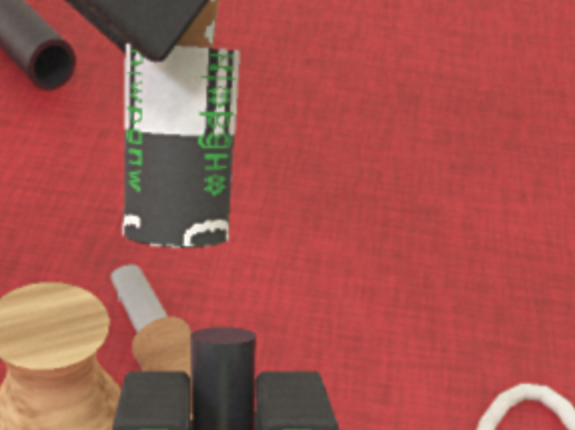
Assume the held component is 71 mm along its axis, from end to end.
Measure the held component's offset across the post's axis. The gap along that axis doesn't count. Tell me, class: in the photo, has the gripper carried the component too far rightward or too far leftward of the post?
It has carried it too far leftward.
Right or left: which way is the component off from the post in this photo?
It's off to the left.
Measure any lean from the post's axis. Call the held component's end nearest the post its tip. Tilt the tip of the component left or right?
Right
